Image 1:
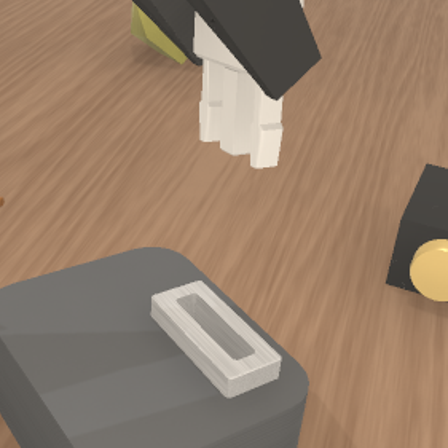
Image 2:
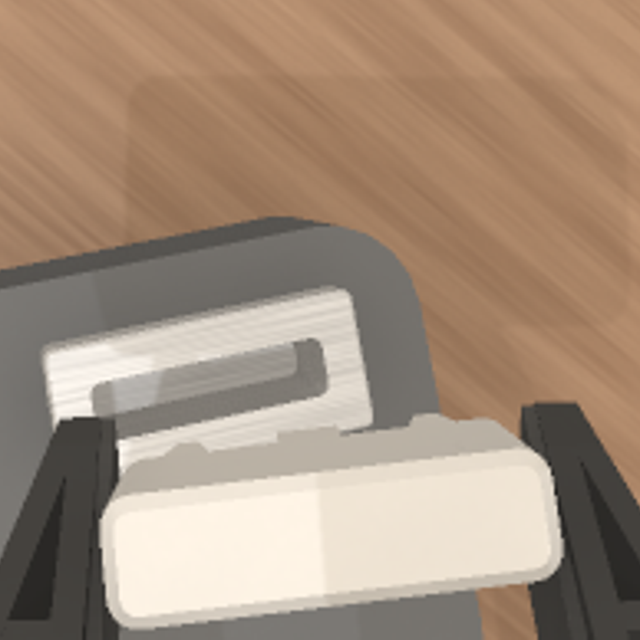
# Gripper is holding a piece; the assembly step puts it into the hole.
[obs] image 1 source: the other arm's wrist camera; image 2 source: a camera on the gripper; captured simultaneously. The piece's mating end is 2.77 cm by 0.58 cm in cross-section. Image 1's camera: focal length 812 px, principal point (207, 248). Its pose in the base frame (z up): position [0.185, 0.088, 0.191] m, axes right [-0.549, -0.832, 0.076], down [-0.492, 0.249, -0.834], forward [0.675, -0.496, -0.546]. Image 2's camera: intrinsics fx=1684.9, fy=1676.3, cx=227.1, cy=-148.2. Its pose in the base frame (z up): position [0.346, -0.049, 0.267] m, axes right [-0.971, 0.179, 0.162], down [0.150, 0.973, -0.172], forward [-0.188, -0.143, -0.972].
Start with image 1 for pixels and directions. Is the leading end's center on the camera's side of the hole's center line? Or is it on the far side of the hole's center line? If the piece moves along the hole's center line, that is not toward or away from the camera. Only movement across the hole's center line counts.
Camera's side
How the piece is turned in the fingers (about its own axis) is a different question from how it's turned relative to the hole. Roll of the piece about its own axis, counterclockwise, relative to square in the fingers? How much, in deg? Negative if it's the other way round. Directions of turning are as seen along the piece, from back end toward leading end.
5
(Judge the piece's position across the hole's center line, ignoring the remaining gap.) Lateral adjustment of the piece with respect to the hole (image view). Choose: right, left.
Left
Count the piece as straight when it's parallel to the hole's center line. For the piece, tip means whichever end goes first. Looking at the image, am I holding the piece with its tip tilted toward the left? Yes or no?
No
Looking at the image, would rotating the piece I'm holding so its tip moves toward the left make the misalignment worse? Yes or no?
No
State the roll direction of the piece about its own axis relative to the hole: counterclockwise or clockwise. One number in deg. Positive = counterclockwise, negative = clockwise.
-4
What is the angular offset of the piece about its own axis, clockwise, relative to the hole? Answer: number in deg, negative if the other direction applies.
4
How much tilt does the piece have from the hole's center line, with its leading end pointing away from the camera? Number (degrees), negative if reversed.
-10
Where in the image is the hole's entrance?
(214, 325)
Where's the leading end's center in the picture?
(236, 151)
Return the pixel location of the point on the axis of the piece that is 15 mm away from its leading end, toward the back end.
(240, 86)
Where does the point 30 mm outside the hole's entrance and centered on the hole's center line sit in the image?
(224, 229)
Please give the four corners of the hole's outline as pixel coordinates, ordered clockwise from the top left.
(174, 299), (195, 292), (257, 352), (234, 361)
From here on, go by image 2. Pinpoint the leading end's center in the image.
(310, 460)
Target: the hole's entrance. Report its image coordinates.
(211, 389)
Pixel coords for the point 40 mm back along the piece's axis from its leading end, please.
(331, 539)
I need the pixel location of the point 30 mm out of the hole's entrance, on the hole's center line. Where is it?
(255, 429)
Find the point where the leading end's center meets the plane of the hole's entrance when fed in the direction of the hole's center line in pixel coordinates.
(221, 384)
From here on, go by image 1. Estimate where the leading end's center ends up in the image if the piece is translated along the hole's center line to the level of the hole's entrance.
(218, 327)
